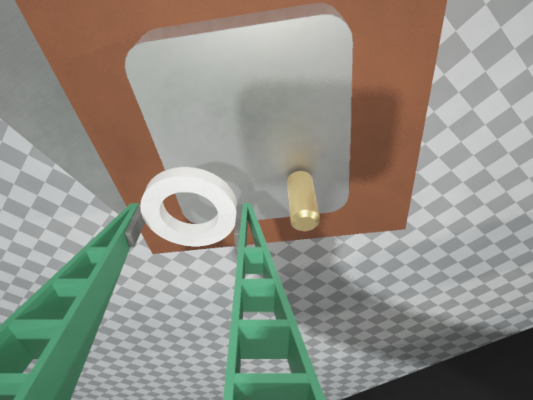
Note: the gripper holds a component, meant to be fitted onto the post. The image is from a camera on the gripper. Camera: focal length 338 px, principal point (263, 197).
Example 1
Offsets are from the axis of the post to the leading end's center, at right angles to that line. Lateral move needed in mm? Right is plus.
40.9 mm
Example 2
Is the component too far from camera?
No
